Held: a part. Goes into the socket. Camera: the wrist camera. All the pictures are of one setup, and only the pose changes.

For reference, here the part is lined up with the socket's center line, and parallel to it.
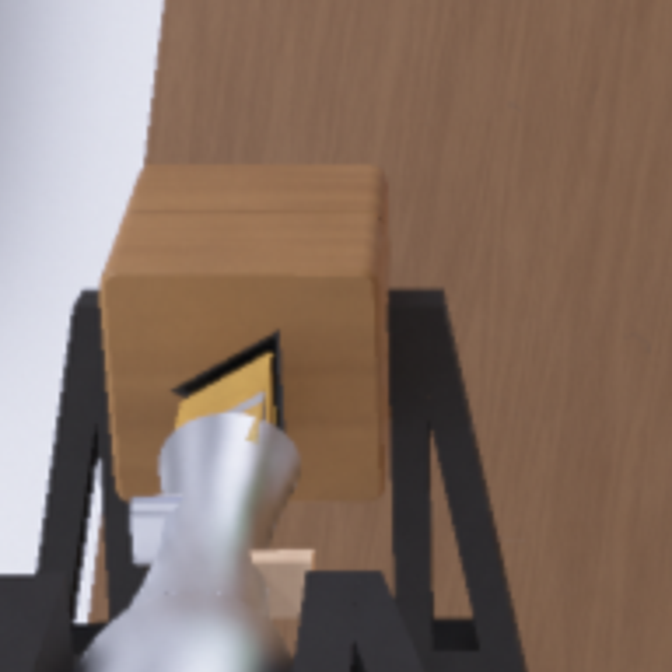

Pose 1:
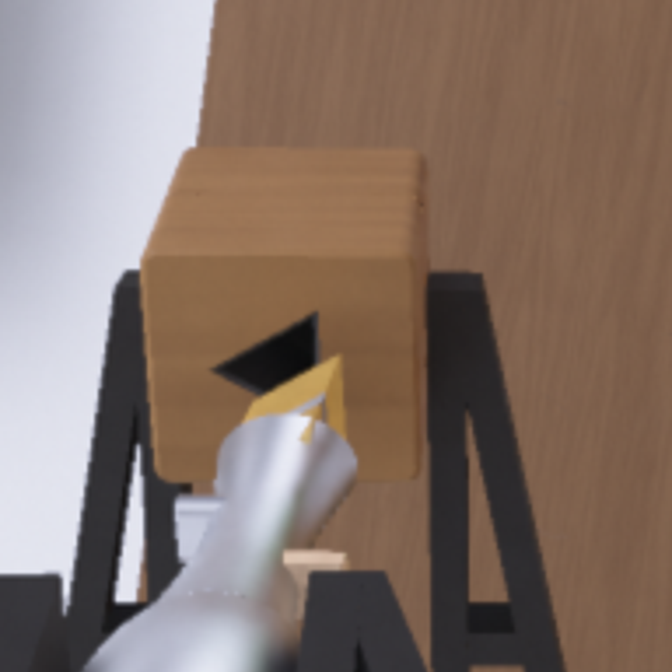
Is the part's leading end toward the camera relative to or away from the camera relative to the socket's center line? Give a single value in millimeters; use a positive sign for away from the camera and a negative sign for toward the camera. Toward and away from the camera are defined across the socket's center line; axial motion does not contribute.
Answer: +0.3

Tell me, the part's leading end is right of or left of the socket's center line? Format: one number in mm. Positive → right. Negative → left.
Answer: +2.4

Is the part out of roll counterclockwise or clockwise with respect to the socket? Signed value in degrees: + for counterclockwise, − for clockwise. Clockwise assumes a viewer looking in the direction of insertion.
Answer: +1
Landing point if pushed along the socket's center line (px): [317, 381]
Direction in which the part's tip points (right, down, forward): [0.02, -0.47, 0.88]

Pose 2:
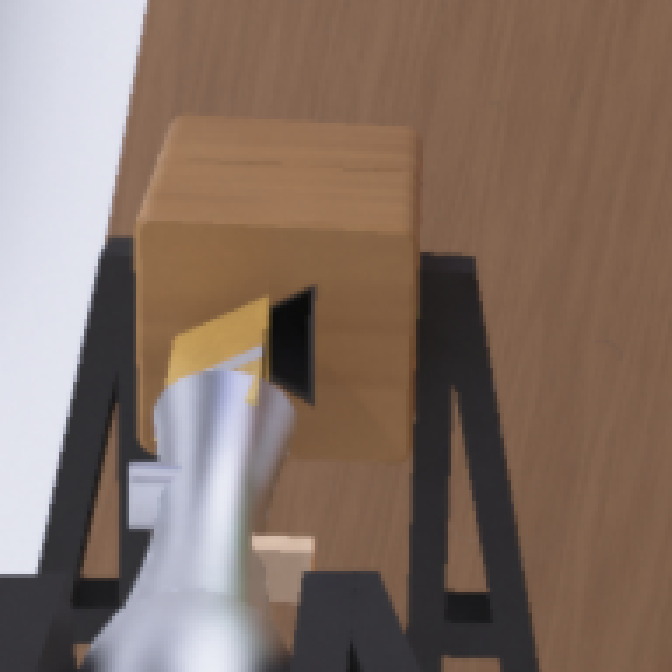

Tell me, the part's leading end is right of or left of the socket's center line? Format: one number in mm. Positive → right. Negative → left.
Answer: -2.6

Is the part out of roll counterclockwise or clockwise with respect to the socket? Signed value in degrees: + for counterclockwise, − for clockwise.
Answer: -1
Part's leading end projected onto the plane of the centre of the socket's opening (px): [238, 336]
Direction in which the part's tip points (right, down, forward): [-0.08, -0.57, 0.82]

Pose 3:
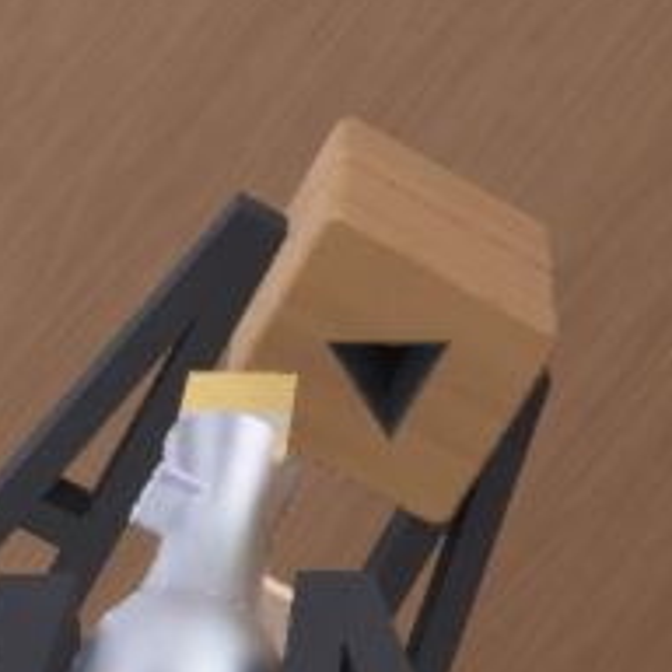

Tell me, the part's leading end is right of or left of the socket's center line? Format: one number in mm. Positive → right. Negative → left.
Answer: -9.5

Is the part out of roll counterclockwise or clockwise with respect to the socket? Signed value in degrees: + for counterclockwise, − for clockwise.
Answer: -1
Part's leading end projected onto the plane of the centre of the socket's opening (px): [251, 366]
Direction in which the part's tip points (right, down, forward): [-0.08, -0.47, 0.88]

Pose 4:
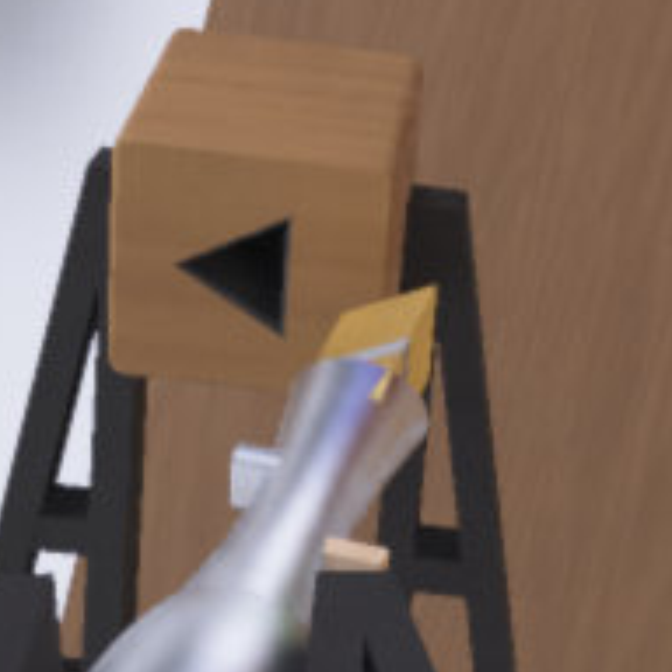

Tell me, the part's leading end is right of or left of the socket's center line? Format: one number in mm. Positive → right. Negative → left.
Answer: +10.6

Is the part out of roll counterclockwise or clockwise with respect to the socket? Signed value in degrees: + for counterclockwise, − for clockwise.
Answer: 0
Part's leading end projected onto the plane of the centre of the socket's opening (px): [406, 310]
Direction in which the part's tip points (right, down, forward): [0.16, -0.59, 0.79]

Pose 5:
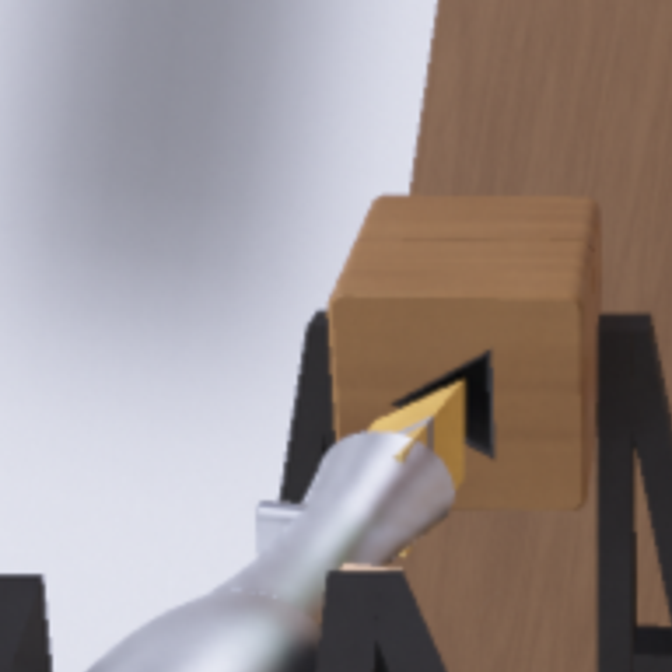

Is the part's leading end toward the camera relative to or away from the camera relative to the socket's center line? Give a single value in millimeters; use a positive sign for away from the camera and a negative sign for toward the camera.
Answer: -3.8

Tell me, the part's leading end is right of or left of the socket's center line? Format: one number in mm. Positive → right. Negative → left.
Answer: -1.2

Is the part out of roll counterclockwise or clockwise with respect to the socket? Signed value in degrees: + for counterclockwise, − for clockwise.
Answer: -1
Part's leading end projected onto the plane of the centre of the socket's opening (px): [456, 353]
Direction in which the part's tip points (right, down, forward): [0.19, -0.42, 0.89]

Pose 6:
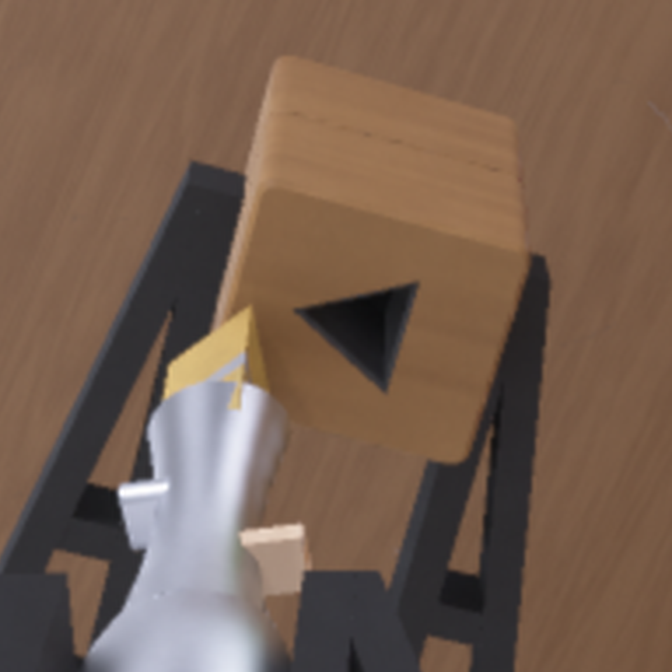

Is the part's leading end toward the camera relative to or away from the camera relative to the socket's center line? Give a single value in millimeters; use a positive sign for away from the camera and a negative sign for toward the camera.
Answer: +2.7

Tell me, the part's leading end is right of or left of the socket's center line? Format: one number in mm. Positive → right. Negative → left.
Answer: -8.8

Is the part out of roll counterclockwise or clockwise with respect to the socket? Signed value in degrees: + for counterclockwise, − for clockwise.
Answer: +24
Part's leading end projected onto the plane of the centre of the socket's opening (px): [231, 351]
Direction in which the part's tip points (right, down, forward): [-0.09, -0.54, 0.84]

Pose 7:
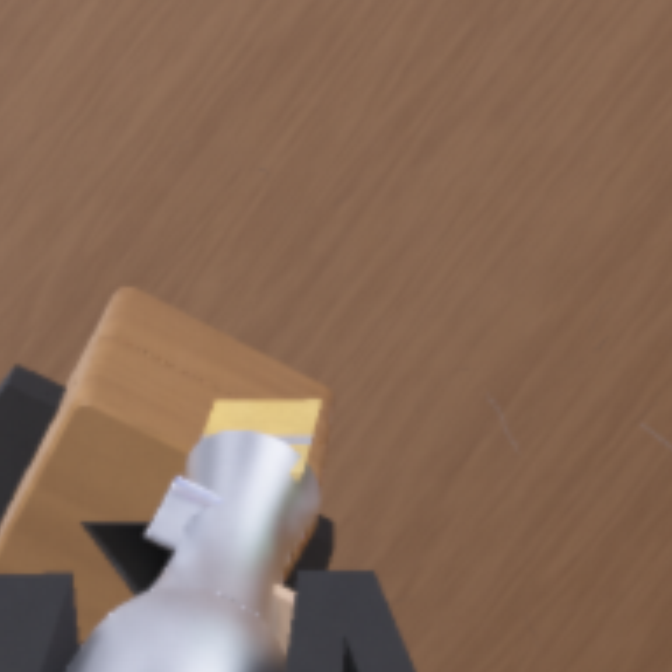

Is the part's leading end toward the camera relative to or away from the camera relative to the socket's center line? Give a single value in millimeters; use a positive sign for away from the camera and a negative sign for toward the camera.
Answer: -12.1

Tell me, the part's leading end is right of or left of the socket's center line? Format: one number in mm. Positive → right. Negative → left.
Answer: +6.1

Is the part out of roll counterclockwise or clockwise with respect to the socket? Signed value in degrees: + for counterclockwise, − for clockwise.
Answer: 0
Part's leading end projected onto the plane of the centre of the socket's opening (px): [272, 420]
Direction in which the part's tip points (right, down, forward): [-0.05, -0.42, 0.90]
